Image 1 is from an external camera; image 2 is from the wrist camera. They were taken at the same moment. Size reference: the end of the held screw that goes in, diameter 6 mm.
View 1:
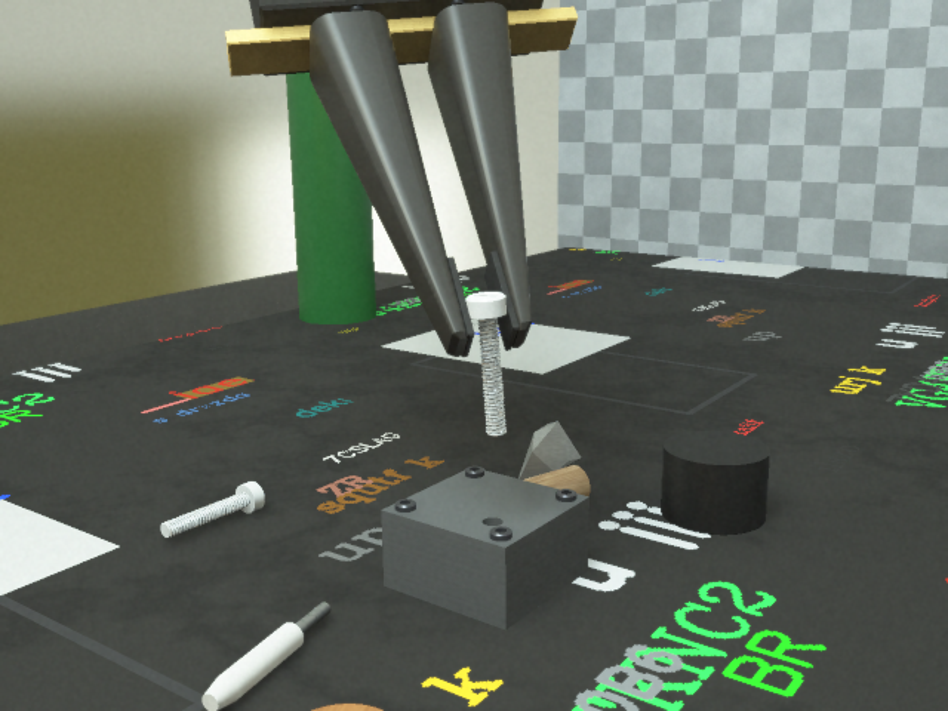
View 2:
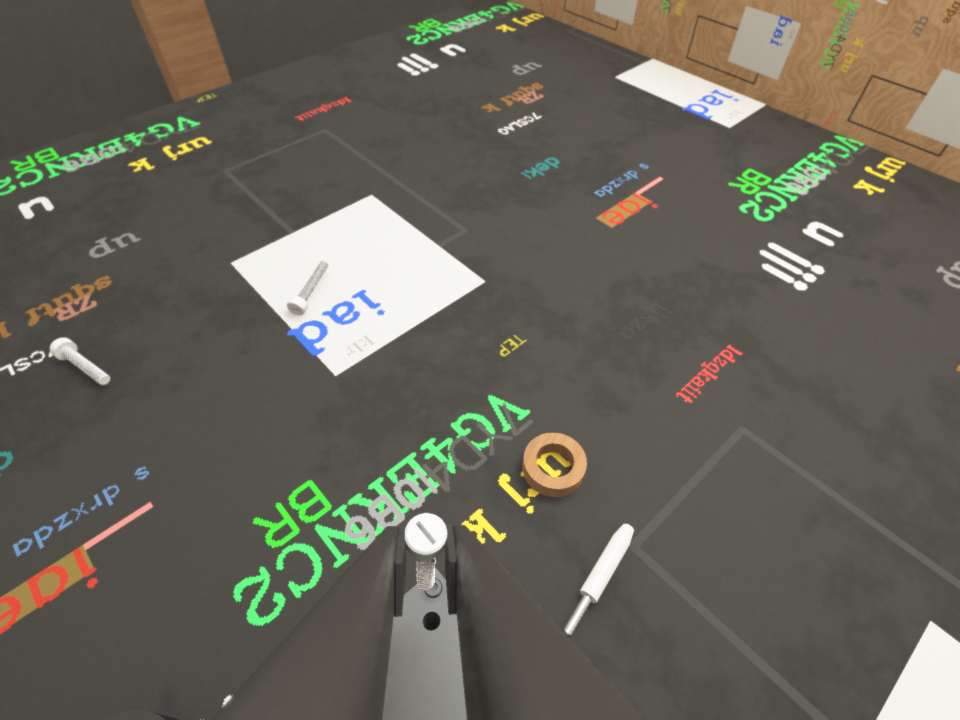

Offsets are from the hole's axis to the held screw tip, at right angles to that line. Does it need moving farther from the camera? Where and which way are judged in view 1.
Yes.
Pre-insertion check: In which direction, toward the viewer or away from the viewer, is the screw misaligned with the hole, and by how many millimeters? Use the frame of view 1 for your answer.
Toward the viewer, 4.8 mm
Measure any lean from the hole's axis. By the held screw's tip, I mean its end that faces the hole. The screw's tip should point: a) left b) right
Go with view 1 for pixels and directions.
a
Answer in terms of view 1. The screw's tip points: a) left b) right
b
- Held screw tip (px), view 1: (496, 432)
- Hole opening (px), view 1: (492, 521)
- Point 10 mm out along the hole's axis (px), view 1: (492, 491)
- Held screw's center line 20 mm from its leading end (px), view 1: (491, 368)
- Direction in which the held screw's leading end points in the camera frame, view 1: [0.08, 0.96, 0.26]
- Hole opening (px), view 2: (431, 621)
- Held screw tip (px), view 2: (425, 581)
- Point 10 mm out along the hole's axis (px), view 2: (429, 613)
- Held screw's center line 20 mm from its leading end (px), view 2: (425, 560)
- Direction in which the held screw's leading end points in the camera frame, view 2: [-0.08, 0.63, 0.78]
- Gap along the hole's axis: 30.5 mm
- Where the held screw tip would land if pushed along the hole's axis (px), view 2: (431, 606)
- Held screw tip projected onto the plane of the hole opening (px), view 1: (497, 528)
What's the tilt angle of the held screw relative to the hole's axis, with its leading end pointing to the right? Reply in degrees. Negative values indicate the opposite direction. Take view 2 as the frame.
-4
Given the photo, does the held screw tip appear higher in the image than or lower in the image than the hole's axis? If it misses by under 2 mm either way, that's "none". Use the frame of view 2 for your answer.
Higher
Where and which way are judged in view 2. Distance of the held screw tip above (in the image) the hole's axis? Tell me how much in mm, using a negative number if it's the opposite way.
+5.0
